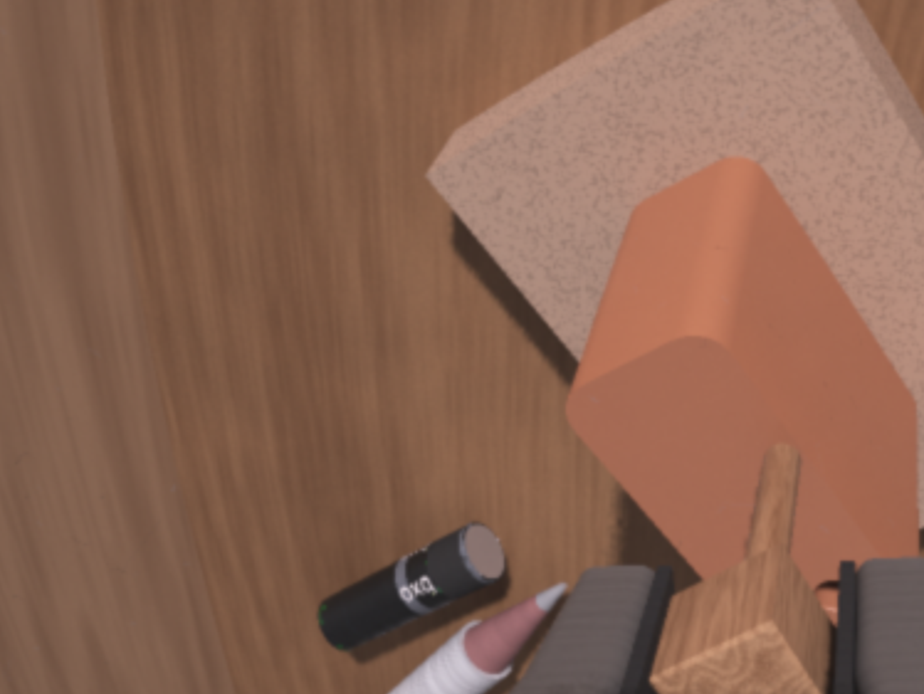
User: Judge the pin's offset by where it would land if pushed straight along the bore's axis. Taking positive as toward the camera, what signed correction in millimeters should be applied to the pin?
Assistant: -27.5 mm
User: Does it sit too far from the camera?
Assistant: No.
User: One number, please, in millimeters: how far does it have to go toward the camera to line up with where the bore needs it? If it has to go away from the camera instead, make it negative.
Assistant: -27.5 mm
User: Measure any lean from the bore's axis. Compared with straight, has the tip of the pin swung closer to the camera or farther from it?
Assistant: farther
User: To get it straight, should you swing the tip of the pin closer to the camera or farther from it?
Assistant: closer
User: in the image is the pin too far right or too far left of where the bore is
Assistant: too far left
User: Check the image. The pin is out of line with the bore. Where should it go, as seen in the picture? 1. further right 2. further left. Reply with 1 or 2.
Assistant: 1
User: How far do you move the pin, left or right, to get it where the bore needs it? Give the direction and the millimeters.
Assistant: 8.9 mm right
